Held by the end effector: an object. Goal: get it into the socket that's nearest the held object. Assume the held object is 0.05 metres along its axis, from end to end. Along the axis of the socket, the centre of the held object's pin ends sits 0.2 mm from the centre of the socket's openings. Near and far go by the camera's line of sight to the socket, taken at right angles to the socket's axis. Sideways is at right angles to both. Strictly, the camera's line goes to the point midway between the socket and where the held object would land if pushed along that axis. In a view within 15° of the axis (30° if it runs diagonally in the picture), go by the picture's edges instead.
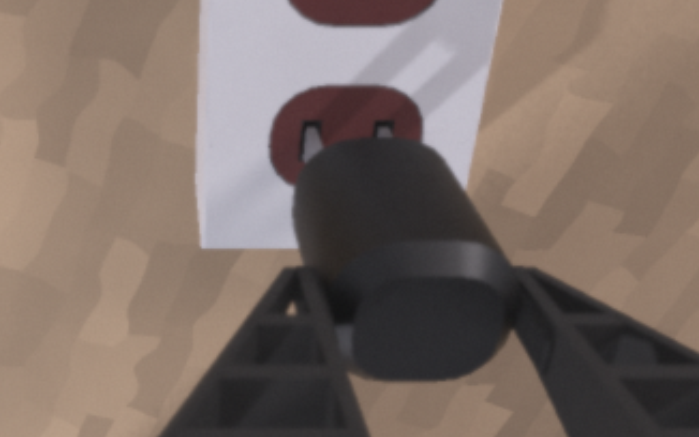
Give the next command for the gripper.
It's lined up and straight, so guide it straight in.
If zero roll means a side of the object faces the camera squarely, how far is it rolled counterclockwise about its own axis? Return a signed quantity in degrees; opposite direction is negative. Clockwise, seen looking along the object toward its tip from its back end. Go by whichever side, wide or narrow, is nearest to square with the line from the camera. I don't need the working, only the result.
-26
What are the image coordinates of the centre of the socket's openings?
(345, 140)
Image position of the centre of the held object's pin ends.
(344, 141)
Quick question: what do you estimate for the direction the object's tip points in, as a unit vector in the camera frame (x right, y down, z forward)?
[0.00, -0.45, 0.89]
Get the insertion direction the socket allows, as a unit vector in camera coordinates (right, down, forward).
[0.00, -0.45, 0.89]
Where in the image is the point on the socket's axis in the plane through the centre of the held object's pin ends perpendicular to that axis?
(346, 141)
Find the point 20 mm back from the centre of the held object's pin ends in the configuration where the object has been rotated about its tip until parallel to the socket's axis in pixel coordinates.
(370, 202)
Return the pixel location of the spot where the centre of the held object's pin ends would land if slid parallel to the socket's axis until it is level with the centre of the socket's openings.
(344, 141)
